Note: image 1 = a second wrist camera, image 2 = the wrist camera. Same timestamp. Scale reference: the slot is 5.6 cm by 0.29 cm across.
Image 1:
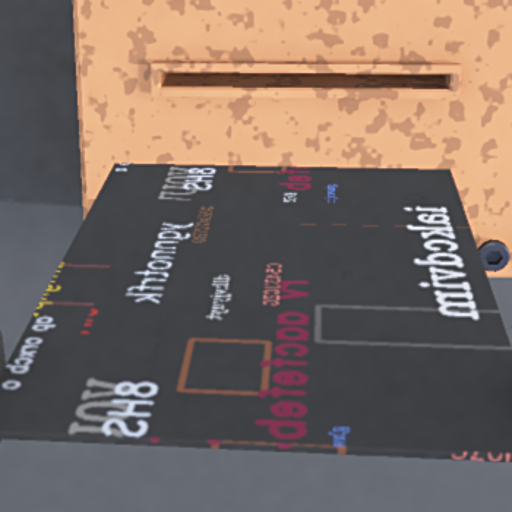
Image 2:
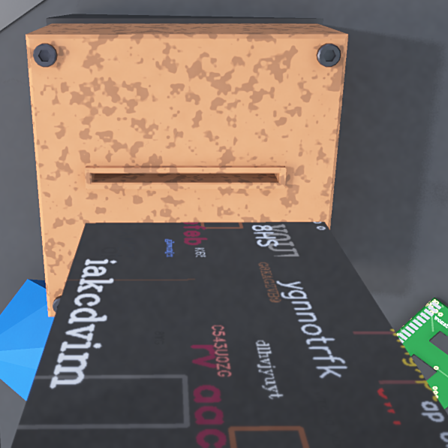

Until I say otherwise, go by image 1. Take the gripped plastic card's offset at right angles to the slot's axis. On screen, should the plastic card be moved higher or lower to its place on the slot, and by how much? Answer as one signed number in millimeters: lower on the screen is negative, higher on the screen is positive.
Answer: +4.2 mm

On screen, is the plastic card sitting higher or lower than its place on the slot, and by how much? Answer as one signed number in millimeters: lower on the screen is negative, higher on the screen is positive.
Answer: -4.2 mm

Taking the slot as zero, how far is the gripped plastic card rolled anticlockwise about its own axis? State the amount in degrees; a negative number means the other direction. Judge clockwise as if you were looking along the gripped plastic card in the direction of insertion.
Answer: 0

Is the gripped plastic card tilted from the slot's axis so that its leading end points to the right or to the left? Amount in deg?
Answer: right, 1°

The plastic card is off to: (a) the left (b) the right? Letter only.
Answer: a

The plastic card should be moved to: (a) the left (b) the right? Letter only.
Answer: b
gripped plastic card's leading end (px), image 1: (279, 168)
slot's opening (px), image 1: (303, 81)
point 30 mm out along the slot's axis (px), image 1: (303, 121)
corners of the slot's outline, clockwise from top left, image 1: (160, 72), (451, 74), (450, 89), (160, 87)
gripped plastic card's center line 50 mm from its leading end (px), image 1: (267, 292)
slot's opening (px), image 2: (185, 178)
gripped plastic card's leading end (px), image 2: (205, 223)
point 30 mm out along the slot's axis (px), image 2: (187, 217)
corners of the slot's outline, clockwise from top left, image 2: (91, 173), (279, 173), (279, 182), (91, 183)
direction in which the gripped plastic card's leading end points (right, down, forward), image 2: [-0.01, -0.32, 0.95]
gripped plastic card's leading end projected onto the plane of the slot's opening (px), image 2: (197, 165)
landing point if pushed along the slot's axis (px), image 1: (284, 101)
